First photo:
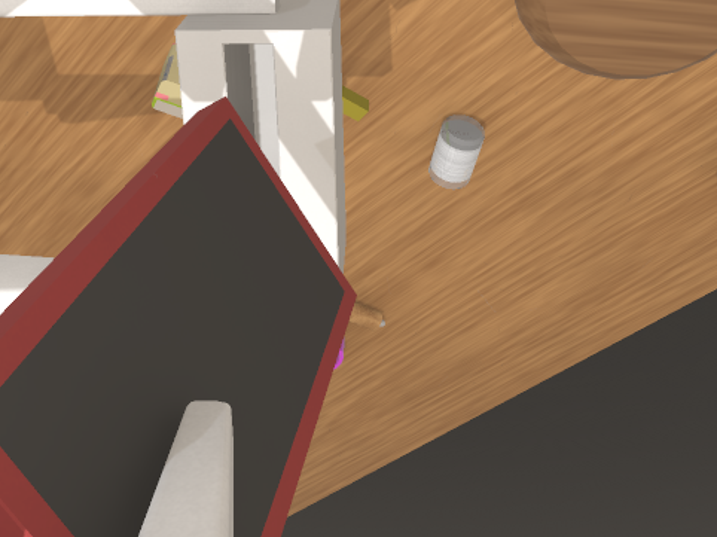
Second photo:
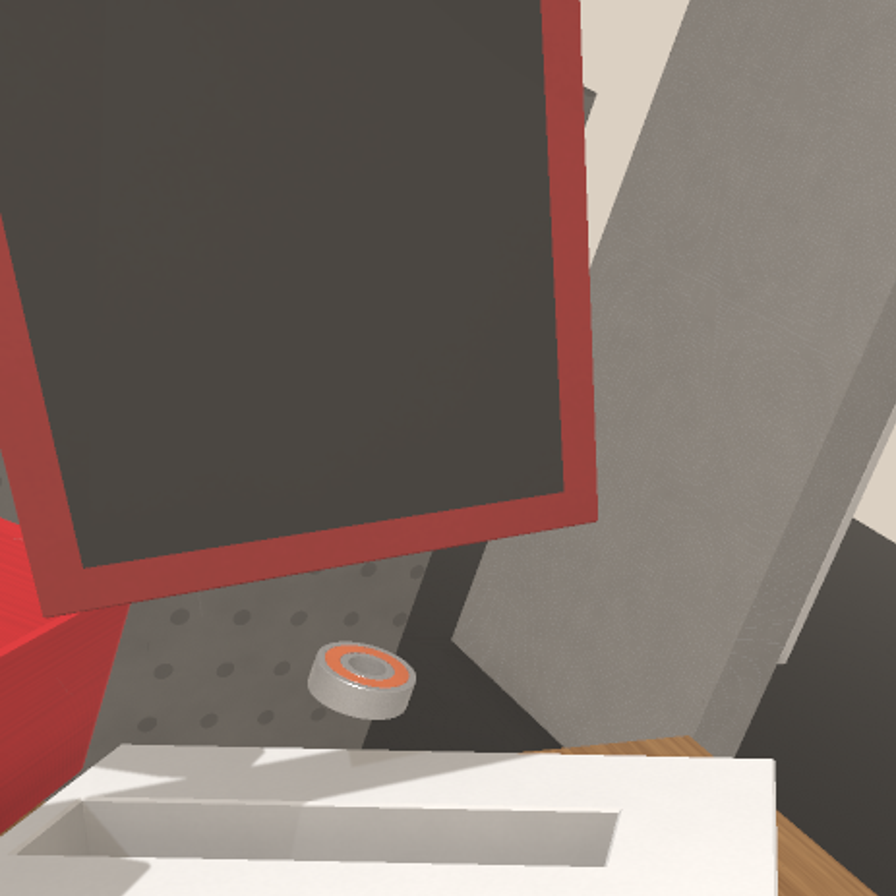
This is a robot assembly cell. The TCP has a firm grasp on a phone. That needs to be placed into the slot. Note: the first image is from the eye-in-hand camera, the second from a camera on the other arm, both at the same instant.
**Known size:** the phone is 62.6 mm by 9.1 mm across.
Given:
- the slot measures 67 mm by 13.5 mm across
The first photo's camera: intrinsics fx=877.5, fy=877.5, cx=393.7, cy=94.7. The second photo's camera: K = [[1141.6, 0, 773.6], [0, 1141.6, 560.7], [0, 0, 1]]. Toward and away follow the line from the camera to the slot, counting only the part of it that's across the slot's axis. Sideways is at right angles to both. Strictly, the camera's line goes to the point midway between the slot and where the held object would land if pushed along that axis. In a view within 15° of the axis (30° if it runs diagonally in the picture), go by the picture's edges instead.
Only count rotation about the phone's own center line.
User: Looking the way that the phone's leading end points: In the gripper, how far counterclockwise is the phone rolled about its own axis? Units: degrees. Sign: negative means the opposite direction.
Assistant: 30
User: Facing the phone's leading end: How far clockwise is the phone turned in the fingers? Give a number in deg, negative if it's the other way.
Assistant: 30
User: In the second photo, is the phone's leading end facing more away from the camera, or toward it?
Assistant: away
